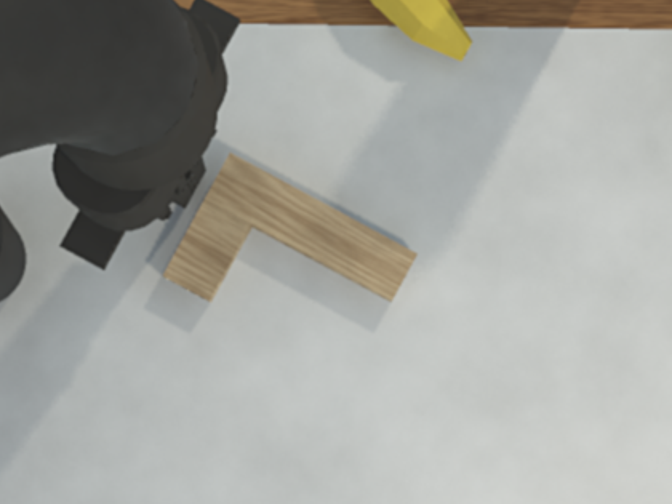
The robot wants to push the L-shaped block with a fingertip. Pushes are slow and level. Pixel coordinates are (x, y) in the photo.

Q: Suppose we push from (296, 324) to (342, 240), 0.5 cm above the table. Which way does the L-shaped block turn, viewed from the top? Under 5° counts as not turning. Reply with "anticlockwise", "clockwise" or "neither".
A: anticlockwise
